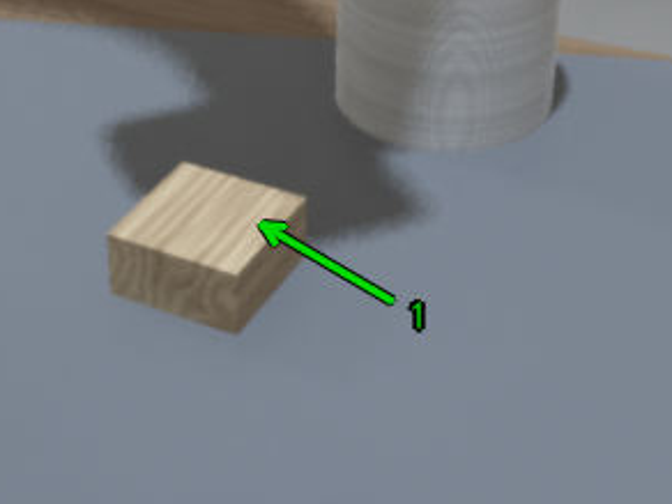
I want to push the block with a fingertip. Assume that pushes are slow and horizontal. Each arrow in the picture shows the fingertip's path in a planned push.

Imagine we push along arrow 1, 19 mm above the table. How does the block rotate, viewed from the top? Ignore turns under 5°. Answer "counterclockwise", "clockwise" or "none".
counterclockwise
